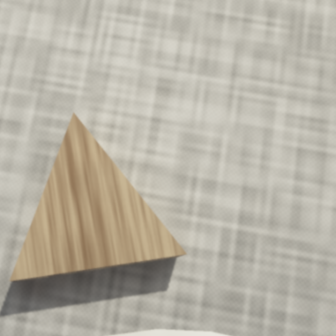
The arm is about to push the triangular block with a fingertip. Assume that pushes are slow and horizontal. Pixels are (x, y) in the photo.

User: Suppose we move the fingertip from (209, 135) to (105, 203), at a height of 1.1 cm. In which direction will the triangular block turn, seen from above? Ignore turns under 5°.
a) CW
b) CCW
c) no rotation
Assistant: c
